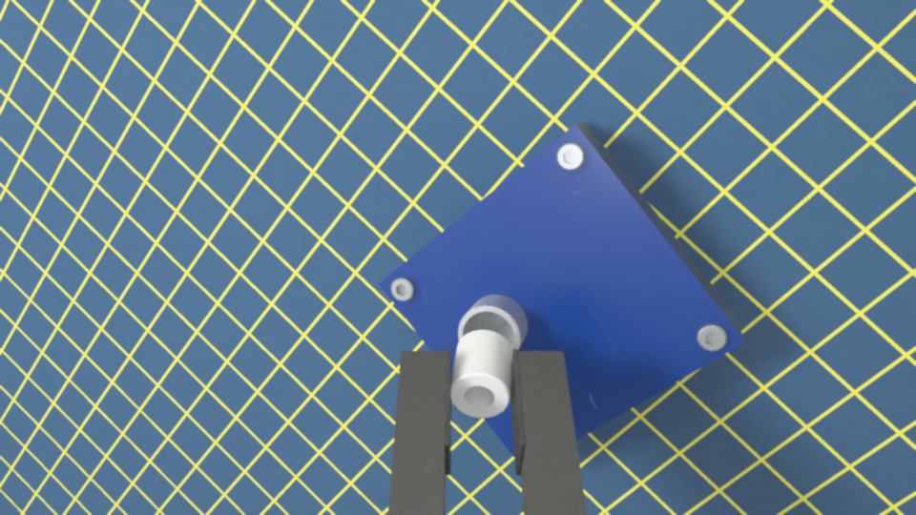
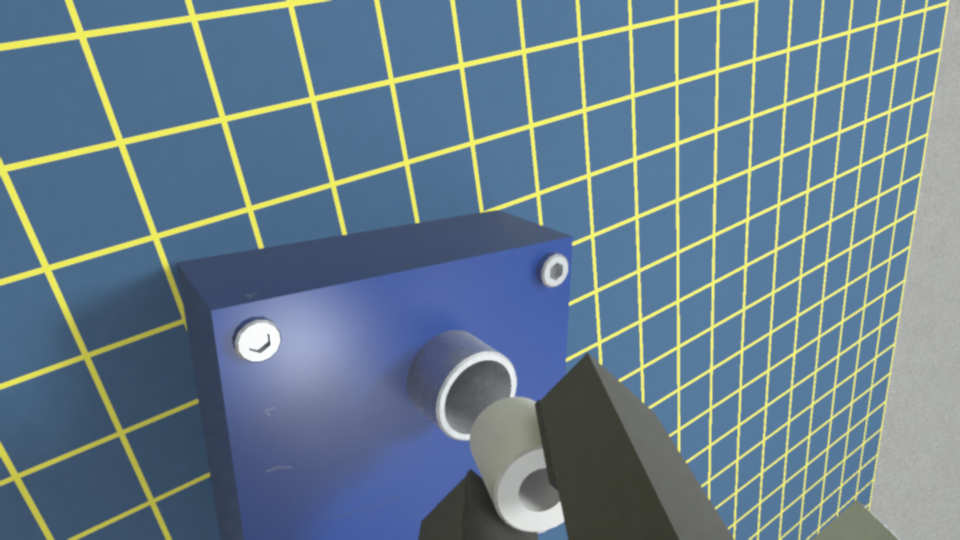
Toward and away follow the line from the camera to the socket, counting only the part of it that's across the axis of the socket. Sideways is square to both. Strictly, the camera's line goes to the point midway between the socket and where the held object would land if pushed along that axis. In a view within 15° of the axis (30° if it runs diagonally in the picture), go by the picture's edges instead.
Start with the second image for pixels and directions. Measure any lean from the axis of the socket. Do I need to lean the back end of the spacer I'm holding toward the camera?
No.
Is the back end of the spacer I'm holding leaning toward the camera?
Yes.
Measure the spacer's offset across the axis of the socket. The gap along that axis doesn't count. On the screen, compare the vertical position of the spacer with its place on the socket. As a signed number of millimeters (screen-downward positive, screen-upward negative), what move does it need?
-1.7 mm
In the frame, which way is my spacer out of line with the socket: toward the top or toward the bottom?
bottom
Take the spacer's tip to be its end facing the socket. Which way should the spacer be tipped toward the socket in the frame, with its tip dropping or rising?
dropping
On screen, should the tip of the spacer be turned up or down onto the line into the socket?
down
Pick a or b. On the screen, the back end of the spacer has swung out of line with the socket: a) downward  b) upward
a
